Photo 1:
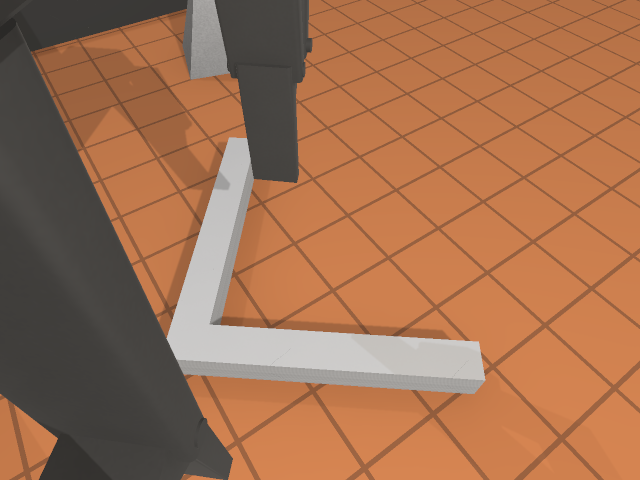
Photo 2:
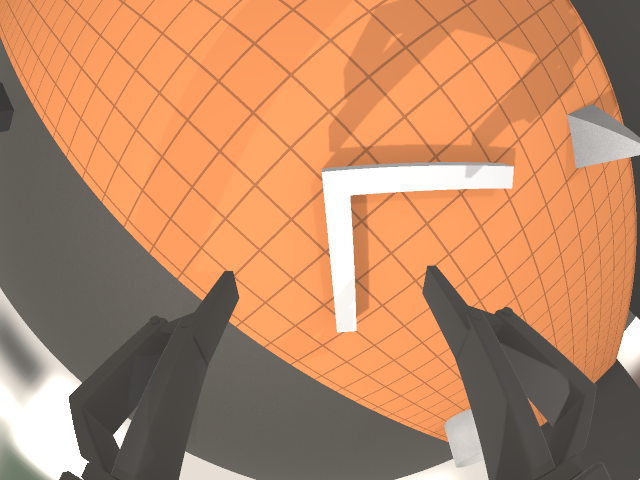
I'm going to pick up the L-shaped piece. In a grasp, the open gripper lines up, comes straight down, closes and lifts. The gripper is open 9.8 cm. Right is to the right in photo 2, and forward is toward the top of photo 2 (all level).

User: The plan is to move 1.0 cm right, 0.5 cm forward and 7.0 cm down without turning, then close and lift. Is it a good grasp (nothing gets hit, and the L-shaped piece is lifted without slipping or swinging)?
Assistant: Yes

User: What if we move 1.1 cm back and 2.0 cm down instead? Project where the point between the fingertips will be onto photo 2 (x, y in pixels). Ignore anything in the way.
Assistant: [329, 281]

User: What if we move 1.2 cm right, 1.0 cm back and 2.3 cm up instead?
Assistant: [358, 330]

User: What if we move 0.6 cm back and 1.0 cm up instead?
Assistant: [330, 306]

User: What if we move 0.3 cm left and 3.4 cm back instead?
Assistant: [323, 333]

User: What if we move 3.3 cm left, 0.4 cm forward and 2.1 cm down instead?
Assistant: [272, 256]

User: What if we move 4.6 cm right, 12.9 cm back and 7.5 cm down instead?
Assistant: [371, 347]

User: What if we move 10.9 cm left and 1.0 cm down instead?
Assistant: [154, 267]

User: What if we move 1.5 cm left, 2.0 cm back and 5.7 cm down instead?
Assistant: [308, 264]
